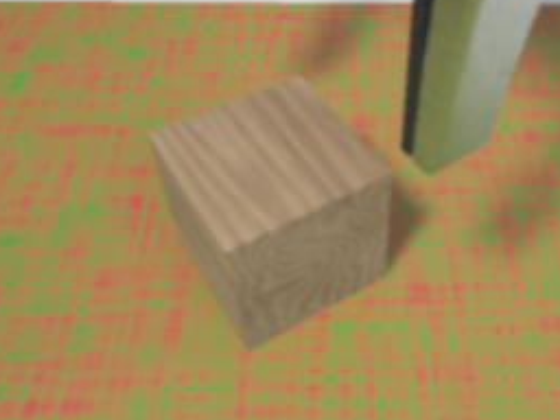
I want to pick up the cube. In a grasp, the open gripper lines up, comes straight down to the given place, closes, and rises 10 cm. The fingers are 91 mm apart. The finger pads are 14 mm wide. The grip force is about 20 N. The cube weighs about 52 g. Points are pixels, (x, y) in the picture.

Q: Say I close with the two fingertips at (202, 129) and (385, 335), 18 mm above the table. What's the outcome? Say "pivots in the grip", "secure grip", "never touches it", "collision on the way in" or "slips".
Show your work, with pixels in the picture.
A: Way in: clear.
The fingers overlap it by 26 mm from their tips.
Width at the pads: 44 mm
Once gripped, the pads press on it head-on.
Weight: about 52 g
Center of mass: (274, 211), 2 mm horizontally from the middle of where it's gripped
The pads can hold that.
Answer: secure grip
